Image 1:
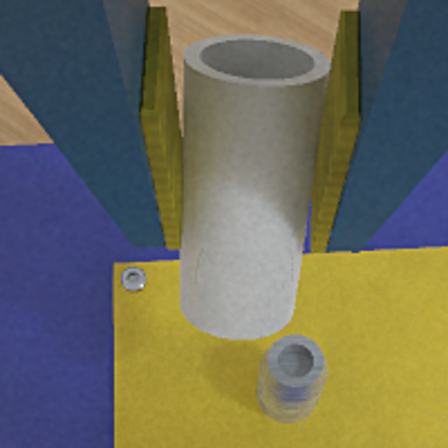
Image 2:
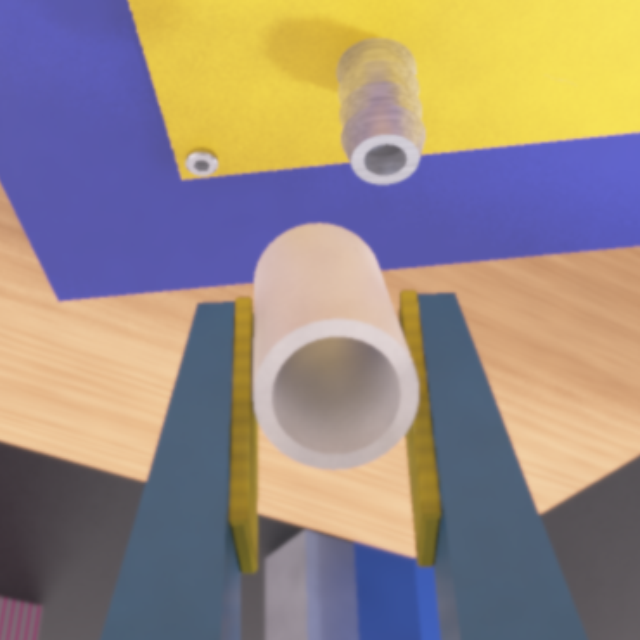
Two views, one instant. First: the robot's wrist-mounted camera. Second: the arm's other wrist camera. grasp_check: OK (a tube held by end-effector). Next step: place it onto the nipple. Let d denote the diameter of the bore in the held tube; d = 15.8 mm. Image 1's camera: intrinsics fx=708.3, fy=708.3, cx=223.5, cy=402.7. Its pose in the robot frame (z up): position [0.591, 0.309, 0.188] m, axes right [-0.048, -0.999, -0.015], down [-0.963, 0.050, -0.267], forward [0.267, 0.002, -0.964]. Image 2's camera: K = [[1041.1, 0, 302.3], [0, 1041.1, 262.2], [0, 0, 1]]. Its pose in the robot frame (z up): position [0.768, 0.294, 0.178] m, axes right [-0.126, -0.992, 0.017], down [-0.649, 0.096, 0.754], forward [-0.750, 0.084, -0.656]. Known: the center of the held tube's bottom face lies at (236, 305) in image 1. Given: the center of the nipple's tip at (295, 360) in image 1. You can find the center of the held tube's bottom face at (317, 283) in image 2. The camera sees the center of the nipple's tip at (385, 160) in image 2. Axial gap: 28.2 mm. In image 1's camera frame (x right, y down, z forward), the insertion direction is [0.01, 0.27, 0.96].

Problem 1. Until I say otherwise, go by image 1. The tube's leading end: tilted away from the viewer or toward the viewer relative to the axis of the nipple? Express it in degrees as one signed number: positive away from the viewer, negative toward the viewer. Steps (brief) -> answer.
If it were straight, the tube would be seen about 23° from end-on
It's seen about 54° from end-on
Its back end leans 54 - 23 = 31° away from the viewer, so its leading end points toward the viewer
So: -31
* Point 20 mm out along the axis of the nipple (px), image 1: (304, 326)
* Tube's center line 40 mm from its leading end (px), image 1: (256, 69)
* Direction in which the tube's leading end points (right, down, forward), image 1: [-0.05, 0.72, 0.69]
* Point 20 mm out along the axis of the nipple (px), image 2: (393, 243)
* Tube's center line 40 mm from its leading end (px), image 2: (335, 391)
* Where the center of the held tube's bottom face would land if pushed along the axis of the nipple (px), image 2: (313, 161)
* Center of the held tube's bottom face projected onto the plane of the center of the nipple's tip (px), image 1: (236, 357)
